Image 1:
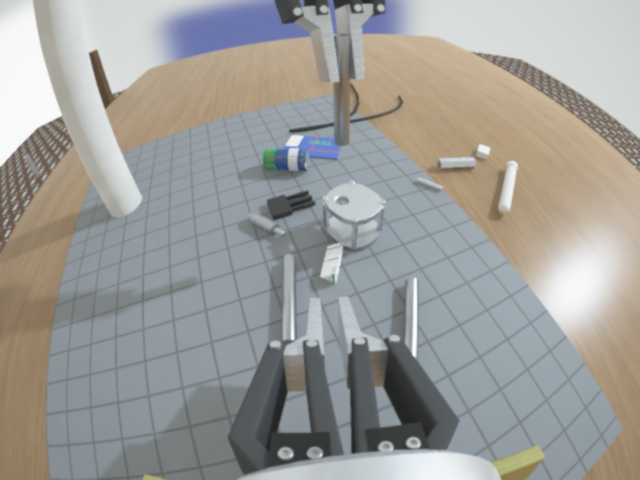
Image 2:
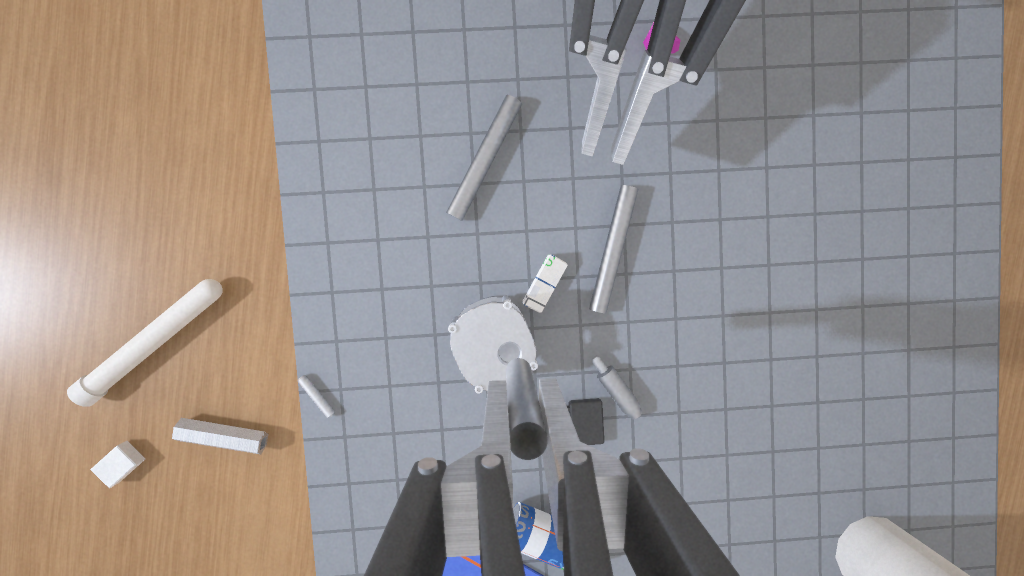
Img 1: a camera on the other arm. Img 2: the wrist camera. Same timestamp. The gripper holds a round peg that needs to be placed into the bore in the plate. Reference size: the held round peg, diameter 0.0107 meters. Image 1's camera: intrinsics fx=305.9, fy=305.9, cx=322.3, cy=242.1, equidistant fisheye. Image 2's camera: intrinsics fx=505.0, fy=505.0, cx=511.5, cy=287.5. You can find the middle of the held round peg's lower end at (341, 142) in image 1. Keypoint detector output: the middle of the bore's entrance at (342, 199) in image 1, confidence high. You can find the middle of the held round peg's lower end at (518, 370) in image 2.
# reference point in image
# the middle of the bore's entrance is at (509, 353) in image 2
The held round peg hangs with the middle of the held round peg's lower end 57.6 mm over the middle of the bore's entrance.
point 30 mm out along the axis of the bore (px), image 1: (342, 170)
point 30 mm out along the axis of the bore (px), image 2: (511, 366)
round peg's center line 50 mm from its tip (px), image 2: (523, 409)
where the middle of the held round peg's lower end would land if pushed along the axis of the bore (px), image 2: (513, 345)
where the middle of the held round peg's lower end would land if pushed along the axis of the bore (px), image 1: (342, 203)
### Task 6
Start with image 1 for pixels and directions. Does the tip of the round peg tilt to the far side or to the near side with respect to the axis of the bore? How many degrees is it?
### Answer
near side, 1°
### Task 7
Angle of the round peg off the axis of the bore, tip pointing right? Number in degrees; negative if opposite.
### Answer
-1
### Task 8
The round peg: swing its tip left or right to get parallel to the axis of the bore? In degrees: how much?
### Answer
right, 1°
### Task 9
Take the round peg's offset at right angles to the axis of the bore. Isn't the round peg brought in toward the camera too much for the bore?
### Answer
Yes
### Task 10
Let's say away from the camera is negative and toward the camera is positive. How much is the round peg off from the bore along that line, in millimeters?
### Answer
+5.0 mm
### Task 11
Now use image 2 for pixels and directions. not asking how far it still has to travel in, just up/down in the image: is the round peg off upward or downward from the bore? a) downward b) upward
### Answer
b
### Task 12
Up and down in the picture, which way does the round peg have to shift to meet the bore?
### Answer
Down
